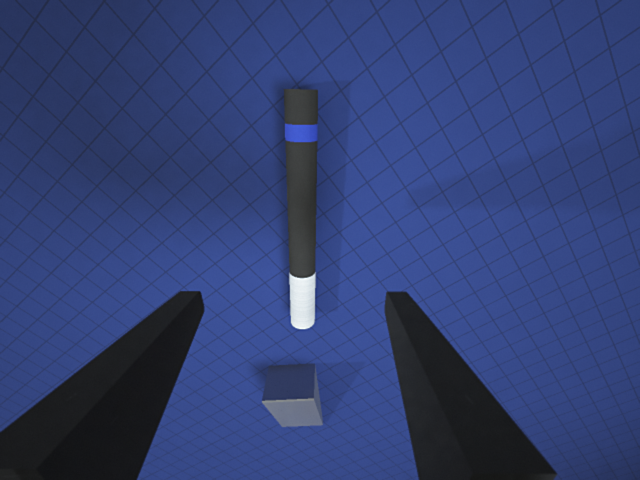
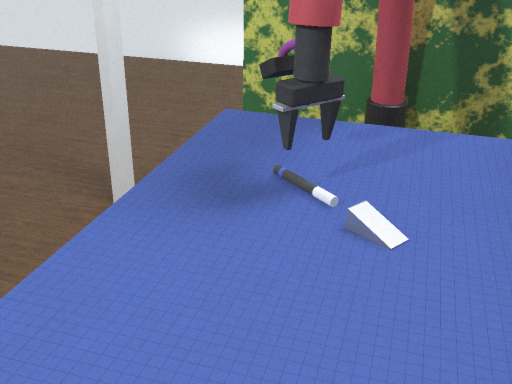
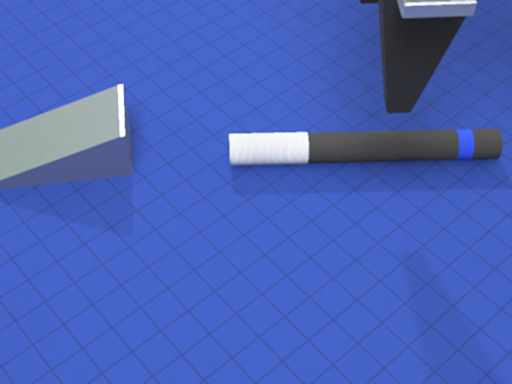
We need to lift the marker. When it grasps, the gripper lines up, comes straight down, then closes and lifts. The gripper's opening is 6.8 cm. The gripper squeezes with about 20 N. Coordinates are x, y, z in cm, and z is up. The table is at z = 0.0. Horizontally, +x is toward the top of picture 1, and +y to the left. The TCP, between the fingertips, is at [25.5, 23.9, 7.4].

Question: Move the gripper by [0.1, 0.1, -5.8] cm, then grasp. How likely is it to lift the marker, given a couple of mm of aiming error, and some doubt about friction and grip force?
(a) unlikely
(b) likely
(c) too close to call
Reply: a

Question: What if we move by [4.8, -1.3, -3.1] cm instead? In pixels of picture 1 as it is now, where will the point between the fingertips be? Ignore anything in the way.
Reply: [328, 152]

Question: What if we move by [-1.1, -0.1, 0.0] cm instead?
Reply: [296, 322]
